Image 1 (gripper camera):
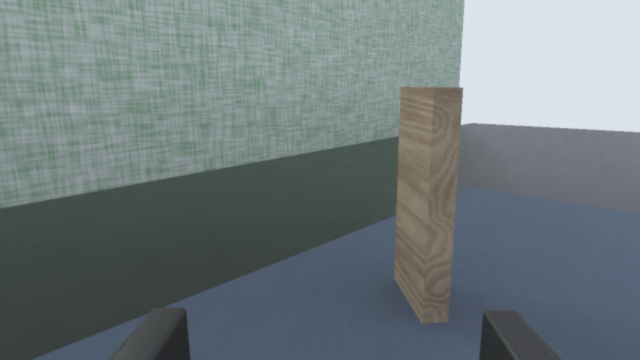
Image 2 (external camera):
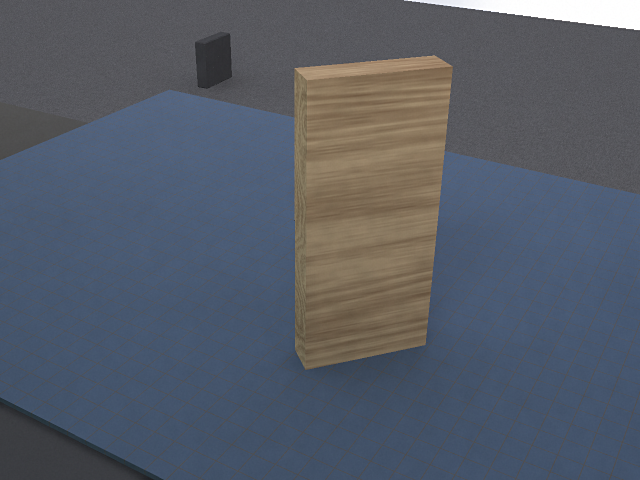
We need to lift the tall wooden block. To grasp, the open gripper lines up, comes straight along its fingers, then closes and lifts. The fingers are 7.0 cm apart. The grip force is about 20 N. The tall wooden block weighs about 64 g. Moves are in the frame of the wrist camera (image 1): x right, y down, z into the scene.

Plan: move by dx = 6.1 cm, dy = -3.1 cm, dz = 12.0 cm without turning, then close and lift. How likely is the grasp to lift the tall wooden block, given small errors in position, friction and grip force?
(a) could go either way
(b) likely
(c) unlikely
a

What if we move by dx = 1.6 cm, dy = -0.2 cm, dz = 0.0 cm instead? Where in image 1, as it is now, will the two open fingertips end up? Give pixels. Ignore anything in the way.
(256, 346) and (545, 350)

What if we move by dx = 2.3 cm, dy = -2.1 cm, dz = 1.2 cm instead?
(289, 259) and (549, 261)

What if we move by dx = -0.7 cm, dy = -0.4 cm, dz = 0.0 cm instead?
(162, 339) and (449, 342)
